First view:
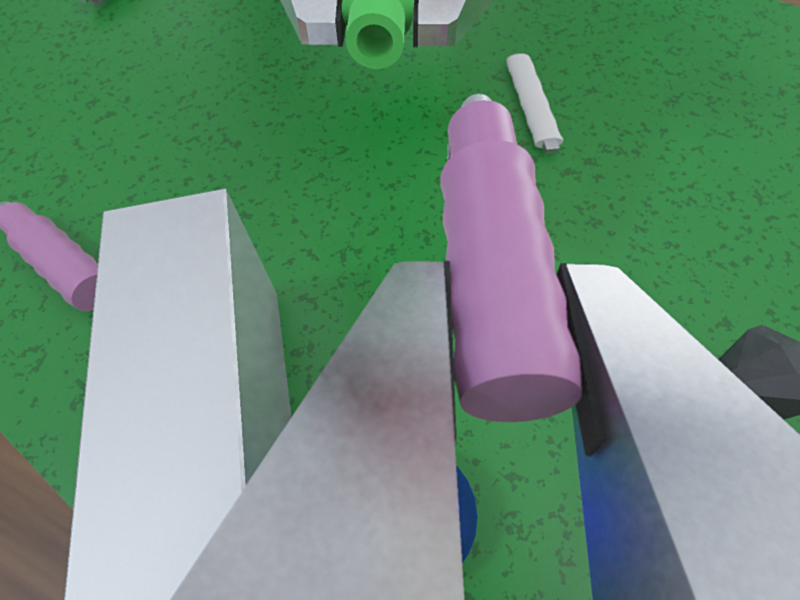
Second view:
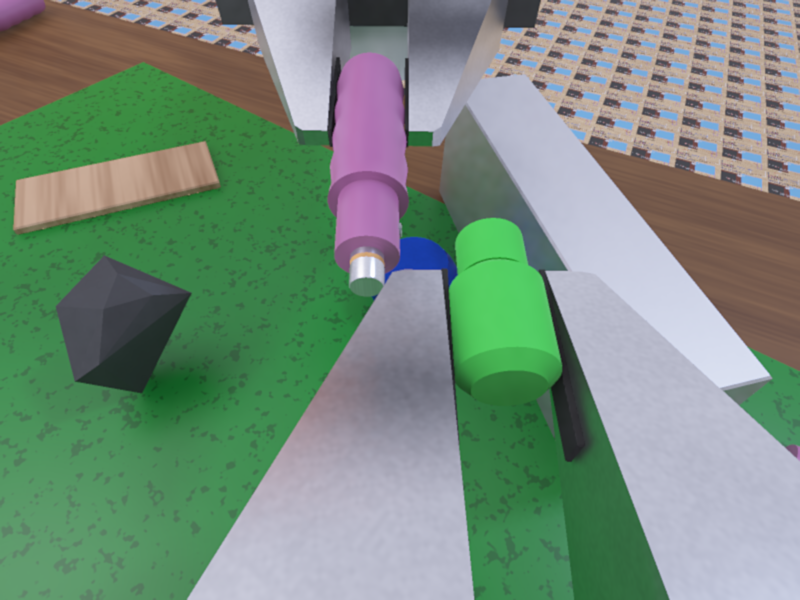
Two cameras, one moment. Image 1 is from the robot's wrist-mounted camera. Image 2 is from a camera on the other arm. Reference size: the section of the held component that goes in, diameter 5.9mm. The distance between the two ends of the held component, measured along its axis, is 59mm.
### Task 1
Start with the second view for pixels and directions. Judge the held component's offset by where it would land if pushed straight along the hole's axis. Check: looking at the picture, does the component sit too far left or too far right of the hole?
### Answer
Too far left
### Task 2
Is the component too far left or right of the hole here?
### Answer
left
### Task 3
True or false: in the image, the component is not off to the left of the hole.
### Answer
False
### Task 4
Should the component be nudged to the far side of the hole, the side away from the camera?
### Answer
No
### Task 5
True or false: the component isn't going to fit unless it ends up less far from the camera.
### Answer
True
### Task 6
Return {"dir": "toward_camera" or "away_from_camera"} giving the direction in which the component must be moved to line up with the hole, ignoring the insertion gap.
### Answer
{"dir": "toward_camera"}
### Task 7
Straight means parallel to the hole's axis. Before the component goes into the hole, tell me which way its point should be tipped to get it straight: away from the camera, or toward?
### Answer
Toward
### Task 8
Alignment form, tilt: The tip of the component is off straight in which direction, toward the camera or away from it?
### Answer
The tip is off straight by 4° away from the camera.
